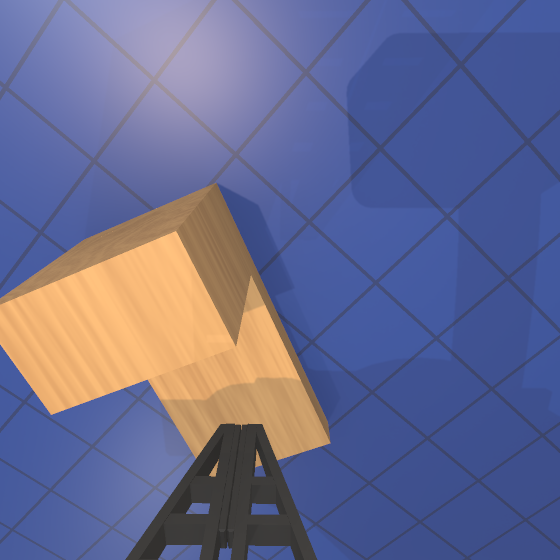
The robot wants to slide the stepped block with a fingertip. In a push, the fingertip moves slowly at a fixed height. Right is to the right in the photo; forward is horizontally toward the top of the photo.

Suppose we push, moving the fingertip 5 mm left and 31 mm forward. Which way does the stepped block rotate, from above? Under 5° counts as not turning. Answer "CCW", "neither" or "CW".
CCW

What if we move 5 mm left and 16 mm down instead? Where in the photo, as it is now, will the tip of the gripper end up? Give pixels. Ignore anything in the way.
[228, 389]
